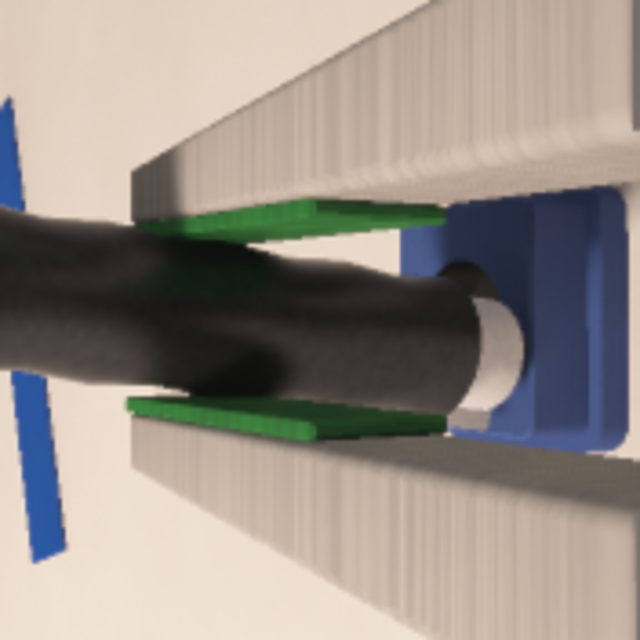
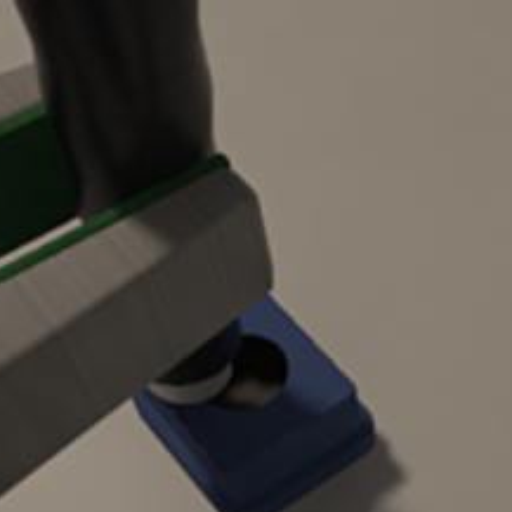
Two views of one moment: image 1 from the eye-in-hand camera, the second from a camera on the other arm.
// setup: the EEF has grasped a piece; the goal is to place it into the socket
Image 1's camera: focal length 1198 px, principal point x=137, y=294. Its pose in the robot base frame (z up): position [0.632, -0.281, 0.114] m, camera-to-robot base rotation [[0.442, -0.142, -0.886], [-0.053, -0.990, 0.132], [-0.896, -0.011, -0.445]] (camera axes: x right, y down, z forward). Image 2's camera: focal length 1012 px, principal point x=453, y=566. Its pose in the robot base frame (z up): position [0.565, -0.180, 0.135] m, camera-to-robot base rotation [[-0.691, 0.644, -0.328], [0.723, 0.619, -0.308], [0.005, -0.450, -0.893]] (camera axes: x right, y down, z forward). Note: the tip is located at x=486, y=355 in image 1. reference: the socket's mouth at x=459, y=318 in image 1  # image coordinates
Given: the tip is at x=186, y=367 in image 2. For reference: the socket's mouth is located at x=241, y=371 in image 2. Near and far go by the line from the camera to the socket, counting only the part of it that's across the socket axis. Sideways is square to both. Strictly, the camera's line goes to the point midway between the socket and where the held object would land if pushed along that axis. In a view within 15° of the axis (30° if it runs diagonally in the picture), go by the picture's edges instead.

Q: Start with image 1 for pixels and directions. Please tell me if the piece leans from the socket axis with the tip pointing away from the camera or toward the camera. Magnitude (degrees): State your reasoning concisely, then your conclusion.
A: If it were straight, the piece would be seen about 47° from end-on
It's seen about 50° from end-on
Its rear end leans 50 - 47 = 3° away from the camera, so its tip points toward the camera
Answer: Toward, 3 degrees
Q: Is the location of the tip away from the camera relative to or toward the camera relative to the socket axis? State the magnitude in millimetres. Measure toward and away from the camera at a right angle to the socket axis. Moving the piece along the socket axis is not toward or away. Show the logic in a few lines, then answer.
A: Image 1: tip at x=486, y=355, socket at x=459, y=318
Image 2: tip at x=186, y=367, socket at x=241, y=371
Let g be the gap along the axis, d the offset away from image 1's camera, and s the offset downward in image 1
s ≈ 4.6 mm
In image 1 it looks -3.0 mm out along the axis: 0.75 g + 0.66 d - 0.01 s = -3.0
In image 2 it looks -7.4 mm across the axis (right is positive): 0.93 d - 0.37 s = -7.4
Solving: g = 1.5 mm, d = -6.1 mm
Answer: Toward, 6.1 mm
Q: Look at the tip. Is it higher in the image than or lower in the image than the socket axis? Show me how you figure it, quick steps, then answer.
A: Tip at x=486, y=355, socket at x=459, y=318
Gap along the axis ≈ 1.5 mm
Pushed straight in, it lands at x=496, y=355
Its miss has a component of 37.9 px down in the image
Scale that way ≈ 8.32 px/mm
Offset = 37.9 / 8.32 = 4.6 mm
Answer: Lower
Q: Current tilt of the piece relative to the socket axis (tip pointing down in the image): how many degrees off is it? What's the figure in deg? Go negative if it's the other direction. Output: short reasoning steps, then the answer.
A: Tip at x=486, y=355
50 mm back along its center line: x=92, y=302
If it were straight, that would be at x=98, y=361
The difference has a component of 60.0 px up in the image
At about 10.01 px/mm, that's 60.0 / 10.01 = 6.0 mm
Its rear end leans asin(6.0 / 50) = 7° that way, so its tip points down in the image
Answer: 7
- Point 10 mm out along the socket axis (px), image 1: x=394, y=317
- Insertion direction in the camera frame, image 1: [0.90, 0.01, 0.44]
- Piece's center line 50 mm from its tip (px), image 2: x=127, y=86
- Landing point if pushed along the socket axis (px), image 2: x=189, y=373
